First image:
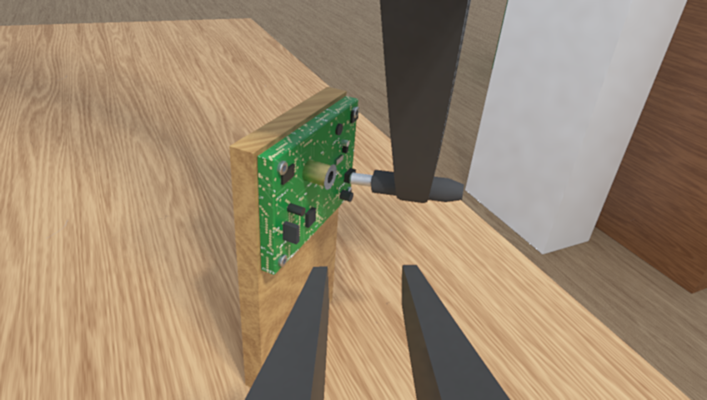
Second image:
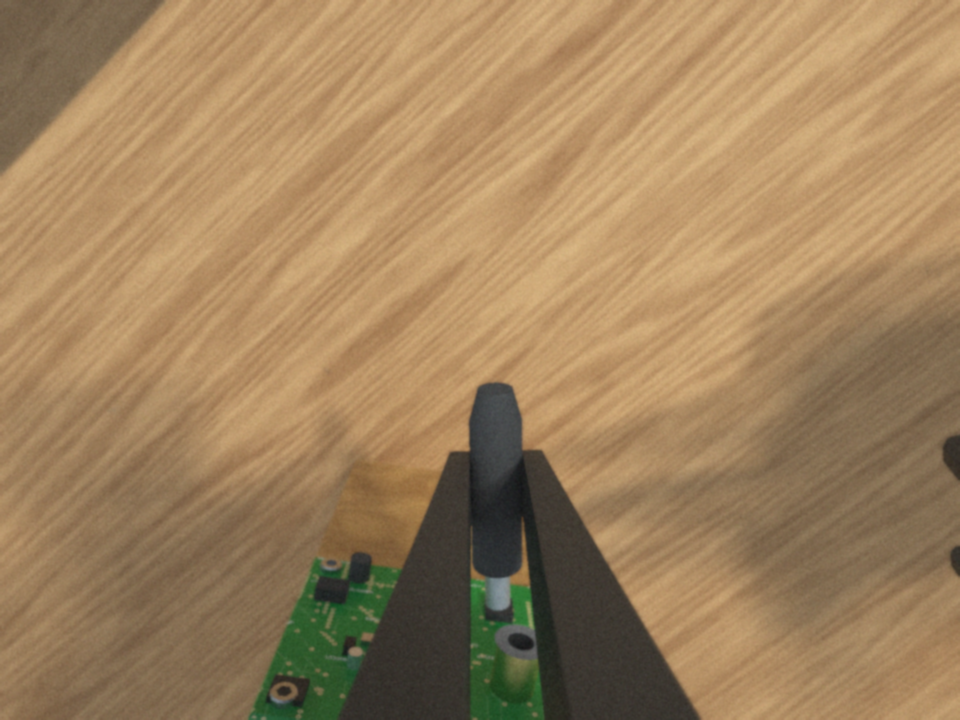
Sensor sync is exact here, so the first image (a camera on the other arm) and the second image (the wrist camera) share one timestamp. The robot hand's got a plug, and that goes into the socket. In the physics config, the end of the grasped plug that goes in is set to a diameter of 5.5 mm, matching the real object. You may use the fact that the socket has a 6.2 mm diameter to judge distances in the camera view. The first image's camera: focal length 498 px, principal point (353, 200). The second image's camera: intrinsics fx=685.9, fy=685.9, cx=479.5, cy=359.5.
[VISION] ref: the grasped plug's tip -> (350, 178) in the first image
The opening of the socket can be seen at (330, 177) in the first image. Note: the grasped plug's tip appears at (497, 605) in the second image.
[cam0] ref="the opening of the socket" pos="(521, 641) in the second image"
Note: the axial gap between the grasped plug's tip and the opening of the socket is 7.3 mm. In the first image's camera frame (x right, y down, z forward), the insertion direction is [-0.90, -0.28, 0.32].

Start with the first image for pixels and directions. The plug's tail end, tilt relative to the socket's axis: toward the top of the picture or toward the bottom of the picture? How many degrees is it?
Up, 9.3 deg
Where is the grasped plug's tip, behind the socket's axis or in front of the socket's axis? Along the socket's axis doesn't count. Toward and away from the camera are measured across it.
Behind
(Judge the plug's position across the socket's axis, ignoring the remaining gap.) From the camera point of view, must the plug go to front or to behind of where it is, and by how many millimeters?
To front, 6.3 mm
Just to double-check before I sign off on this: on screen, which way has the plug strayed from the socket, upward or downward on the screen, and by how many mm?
Upward, 2.2 mm
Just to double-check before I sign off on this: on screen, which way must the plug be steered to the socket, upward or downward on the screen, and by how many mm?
Downward, 2.2 mm
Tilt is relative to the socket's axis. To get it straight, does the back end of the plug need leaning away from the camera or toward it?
Toward the camera
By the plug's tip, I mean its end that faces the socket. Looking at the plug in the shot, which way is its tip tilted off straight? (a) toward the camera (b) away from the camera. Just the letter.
a
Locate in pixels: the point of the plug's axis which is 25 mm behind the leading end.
(403, 184)
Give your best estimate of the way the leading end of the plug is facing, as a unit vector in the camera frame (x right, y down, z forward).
[-0.97, -0.13, 0.22]
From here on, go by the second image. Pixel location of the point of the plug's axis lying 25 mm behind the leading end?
(496, 506)
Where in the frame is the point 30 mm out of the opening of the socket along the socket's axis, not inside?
(546, 520)
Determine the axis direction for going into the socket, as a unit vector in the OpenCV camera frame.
[-0.16, 0.96, 0.24]
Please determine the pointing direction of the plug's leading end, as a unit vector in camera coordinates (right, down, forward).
[0.02, 0.95, 0.32]
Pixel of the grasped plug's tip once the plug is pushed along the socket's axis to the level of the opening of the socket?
(492, 633)
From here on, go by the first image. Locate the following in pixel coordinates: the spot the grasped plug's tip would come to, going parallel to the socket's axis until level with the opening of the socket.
(336, 174)
